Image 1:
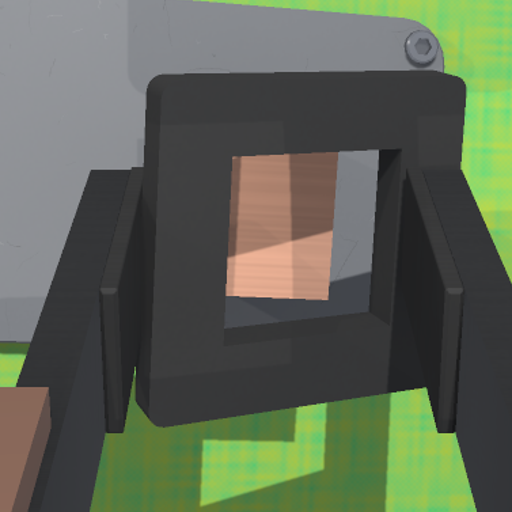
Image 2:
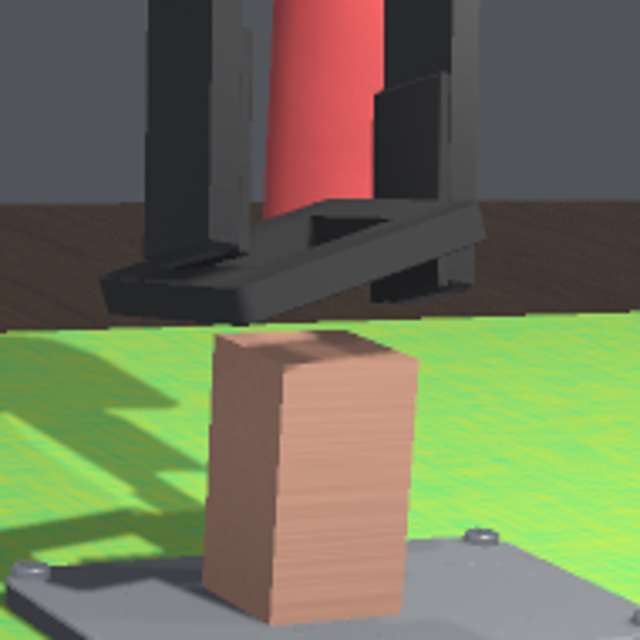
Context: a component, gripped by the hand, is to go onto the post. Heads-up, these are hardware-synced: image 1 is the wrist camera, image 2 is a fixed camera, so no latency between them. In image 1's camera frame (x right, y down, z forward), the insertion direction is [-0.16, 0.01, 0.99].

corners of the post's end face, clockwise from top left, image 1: (180, 129), (339, 139), (328, 300), (168, 293)
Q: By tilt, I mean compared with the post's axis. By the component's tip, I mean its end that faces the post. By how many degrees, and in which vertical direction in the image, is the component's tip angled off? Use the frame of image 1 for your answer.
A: 8.4° up
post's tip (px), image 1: (254, 215)
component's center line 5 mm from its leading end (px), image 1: (310, 242)
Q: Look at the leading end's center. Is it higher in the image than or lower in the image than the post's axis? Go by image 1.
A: lower
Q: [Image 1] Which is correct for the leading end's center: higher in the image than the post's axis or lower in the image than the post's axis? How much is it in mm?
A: 1.2 mm lower
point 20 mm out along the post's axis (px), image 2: (323, 224)
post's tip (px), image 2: (315, 346)
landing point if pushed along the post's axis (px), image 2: (291, 345)
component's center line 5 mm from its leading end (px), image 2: (287, 247)
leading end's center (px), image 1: (295, 233)
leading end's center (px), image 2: (295, 277)
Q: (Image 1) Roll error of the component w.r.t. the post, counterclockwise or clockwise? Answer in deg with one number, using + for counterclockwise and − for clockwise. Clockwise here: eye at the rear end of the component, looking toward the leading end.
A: 3.8
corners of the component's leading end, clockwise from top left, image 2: (103, 314), (337, 232), (492, 238), (246, 328)
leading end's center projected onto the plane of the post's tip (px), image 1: (280, 222)
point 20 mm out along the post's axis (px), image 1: (278, 234)
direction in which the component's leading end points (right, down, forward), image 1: [-0.41, -0.14, 0.90]
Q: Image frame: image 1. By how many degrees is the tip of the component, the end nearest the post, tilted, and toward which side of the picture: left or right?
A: 15.3° to the left
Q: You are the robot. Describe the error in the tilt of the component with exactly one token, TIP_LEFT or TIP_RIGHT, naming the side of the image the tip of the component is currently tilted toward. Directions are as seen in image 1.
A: TIP_LEFT
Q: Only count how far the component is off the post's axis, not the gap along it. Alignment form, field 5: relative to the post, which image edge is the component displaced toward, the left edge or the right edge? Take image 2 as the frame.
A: Left edge
